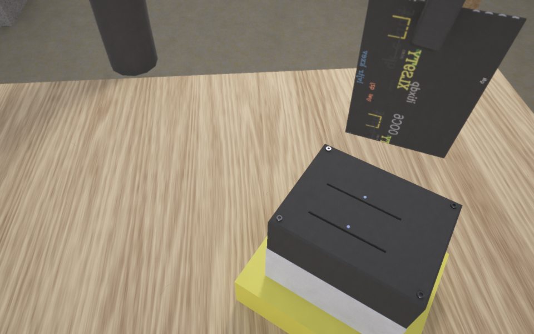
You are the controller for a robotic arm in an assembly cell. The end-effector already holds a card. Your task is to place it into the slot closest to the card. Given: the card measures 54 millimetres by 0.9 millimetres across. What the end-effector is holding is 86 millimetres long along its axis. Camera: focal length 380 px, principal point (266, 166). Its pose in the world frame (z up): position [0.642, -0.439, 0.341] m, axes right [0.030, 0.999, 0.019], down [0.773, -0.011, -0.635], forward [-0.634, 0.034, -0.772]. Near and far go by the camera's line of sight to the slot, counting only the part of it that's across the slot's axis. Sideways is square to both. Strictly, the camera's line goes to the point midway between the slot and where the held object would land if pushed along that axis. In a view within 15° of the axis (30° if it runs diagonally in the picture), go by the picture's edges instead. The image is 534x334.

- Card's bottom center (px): (393, 144)
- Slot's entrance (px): (362, 201)
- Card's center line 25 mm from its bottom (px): (404, 115)
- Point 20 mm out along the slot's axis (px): (369, 183)
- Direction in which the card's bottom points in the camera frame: [0.06, 0.54, 0.84]
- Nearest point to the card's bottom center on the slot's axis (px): (386, 138)
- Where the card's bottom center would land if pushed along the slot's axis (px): (367, 206)

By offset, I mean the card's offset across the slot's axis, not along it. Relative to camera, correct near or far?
Far

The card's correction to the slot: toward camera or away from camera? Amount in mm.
Away from camera, 3.1 mm.

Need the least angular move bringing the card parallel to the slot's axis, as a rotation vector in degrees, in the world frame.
[-5, -7, 0]

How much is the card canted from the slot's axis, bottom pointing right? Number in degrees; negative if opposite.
1

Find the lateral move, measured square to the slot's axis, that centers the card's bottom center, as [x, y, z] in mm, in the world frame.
[-4.8, -2.5, 0.0]

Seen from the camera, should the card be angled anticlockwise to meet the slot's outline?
No

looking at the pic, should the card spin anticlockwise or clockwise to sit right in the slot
clockwise

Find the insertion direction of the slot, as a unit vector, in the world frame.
[0.00, 0.00, -1.00]

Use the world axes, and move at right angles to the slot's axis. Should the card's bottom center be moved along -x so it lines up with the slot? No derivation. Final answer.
Yes

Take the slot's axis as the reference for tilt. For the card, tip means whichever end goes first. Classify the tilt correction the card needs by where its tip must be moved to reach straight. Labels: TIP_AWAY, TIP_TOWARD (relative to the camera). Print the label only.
TIP_TOWARD

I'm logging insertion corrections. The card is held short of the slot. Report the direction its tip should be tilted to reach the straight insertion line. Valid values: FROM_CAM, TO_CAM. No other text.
TO_CAM
